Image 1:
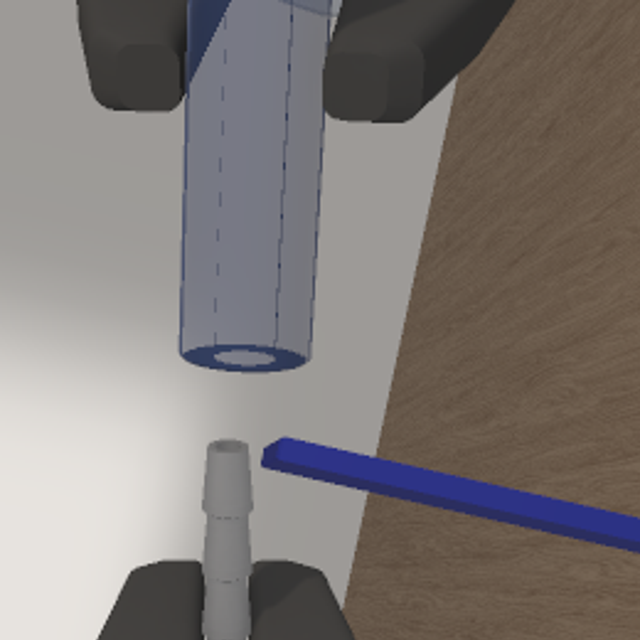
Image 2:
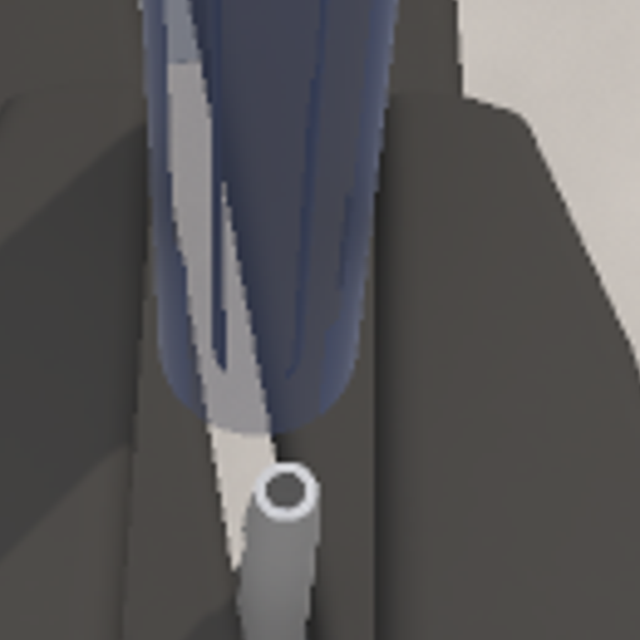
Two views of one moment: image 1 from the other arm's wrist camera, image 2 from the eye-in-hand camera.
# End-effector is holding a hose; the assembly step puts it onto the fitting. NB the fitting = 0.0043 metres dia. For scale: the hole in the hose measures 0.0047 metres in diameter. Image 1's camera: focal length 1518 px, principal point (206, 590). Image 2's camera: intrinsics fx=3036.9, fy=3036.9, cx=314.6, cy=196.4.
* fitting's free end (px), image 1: (228, 446)
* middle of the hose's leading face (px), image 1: (244, 358)
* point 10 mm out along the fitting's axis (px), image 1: (228, 327)
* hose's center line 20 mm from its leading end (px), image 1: (256, 84)
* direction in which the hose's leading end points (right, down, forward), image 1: [-0.03, 0.93, 0.37]
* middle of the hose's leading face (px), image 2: (258, 344)
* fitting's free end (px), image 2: (285, 490)
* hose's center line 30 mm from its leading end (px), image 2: (266, 86)
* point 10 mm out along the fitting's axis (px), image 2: (294, 414)
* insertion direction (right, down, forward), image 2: [-0.05, 0.47, 0.88]
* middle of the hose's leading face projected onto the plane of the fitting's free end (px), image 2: (252, 414)
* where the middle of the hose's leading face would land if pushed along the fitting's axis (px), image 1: (243, 466)

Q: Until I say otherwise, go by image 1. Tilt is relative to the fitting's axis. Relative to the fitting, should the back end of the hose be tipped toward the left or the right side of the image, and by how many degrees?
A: Toward the left side, 1.7 degrees

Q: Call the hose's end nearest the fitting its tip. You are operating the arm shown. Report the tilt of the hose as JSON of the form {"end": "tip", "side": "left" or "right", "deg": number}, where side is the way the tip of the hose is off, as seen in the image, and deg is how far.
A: {"end": "tip", "side": "left", "deg": 1.7}

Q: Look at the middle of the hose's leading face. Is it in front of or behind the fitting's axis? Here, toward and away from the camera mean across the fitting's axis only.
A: in front

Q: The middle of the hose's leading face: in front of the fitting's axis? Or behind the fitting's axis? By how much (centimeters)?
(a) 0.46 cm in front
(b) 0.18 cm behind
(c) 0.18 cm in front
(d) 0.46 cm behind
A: a

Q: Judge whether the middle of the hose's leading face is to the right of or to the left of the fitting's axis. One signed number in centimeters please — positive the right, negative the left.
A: +0.13

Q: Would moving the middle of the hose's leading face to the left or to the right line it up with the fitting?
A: left

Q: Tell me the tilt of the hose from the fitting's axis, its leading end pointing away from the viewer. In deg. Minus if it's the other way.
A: -3.9

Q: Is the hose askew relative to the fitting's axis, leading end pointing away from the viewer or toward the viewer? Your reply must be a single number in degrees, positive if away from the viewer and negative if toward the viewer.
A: -3.9
